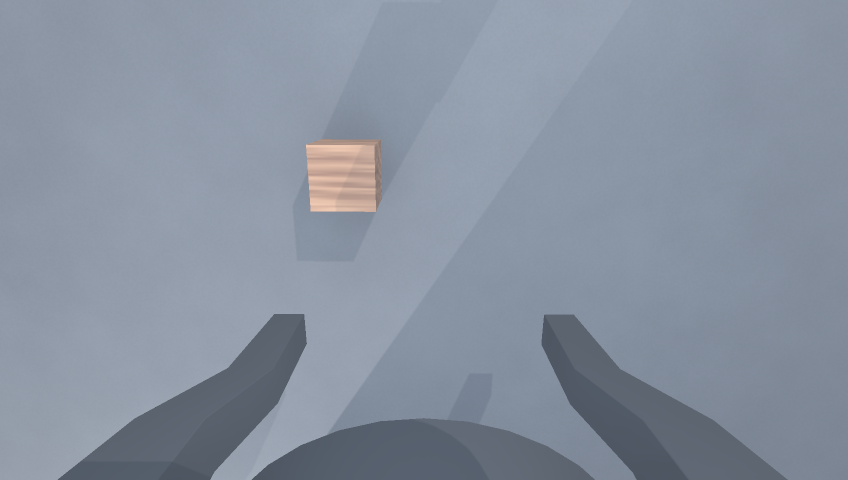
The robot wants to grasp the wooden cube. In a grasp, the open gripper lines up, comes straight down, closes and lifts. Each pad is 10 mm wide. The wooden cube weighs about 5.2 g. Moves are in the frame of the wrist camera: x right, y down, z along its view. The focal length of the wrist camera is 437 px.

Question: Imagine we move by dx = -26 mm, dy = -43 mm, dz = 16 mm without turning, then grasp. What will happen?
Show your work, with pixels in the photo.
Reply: Open fingertips: (241, 194) and (452, 194)
Their height above the table: 8 mm
Way in: clear.
The fingers overlap it by 13 mm from their tips.
Width at the pads: 20 mm
Once gripped, the pads press on it head-on.
Weight: about 5.2 g
Center of mass: (347, 173), 8 mm horizontally from the middle of where it's gripped
The pads can hold that.
Answer: It's held firmly, and lifts cleanly.
